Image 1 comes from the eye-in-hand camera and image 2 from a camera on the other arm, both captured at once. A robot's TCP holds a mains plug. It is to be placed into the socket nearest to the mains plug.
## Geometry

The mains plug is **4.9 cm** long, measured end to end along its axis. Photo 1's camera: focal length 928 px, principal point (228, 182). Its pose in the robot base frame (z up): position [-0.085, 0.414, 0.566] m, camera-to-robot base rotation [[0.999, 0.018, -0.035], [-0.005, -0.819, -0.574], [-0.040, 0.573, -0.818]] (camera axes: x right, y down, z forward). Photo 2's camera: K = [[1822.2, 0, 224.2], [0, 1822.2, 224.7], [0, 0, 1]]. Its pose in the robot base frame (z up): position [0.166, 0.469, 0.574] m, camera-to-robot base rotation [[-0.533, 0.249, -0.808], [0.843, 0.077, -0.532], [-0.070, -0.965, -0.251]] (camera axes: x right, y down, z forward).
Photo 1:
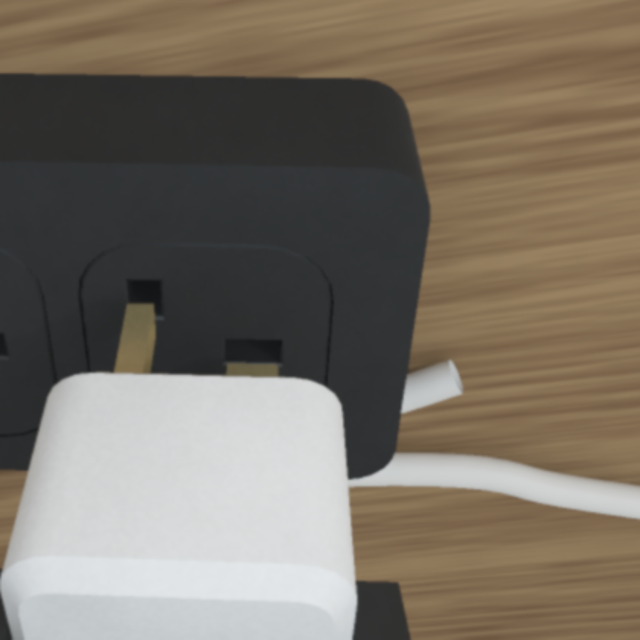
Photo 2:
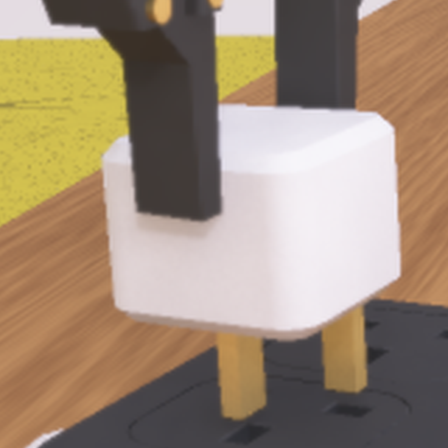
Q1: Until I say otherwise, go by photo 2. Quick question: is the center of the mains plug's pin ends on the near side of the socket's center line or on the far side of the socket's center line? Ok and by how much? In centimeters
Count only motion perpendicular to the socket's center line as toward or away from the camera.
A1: far side, 0.01 cm
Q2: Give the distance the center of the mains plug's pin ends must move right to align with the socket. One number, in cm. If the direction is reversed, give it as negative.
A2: 0.02
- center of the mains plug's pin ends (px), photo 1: (205, 369)
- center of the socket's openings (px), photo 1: (206, 351)
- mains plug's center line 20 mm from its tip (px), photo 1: (196, 473)
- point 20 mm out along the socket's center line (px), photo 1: (198, 451)
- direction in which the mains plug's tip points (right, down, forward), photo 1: [0.04, -0.57, 0.82]
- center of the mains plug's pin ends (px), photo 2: (266, 398)
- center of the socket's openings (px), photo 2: (269, 418)
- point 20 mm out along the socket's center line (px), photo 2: (261, 311)
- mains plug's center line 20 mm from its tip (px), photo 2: (259, 291)
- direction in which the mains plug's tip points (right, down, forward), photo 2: [0.07, 0.97, 0.25]
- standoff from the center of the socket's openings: 0.37 cm
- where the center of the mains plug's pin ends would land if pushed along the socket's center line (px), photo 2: (268, 418)
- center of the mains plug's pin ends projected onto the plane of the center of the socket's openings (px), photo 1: (206, 352)
